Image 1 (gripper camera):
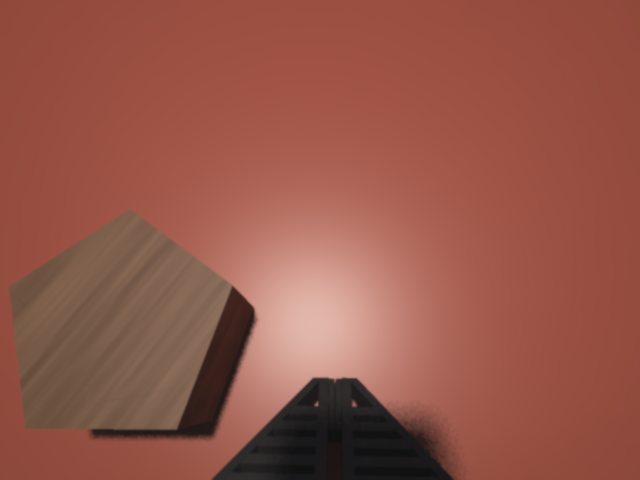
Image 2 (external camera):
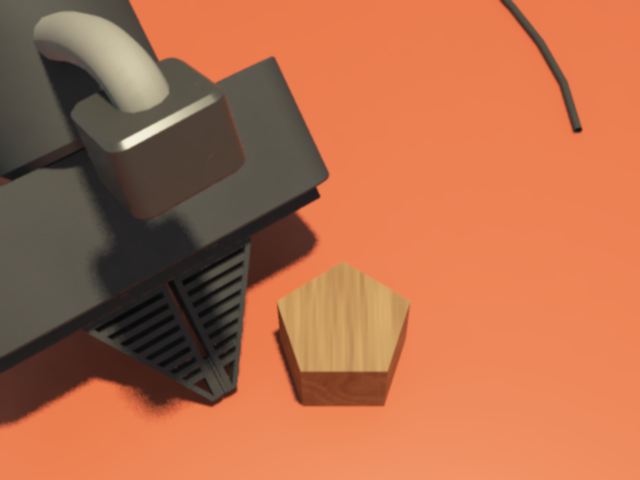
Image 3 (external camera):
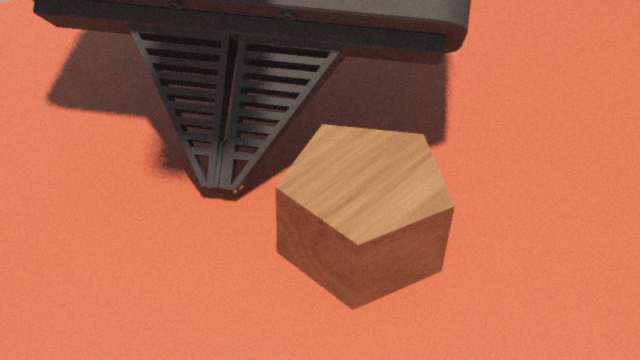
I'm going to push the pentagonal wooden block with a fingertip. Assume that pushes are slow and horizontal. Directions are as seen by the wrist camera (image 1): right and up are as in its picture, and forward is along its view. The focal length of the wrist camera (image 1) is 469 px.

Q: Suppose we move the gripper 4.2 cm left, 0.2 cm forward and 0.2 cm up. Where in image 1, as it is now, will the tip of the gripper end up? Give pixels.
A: (161, 375)

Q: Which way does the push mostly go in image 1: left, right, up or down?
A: left

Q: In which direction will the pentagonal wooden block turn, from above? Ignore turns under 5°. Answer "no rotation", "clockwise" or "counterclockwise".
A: clockwise
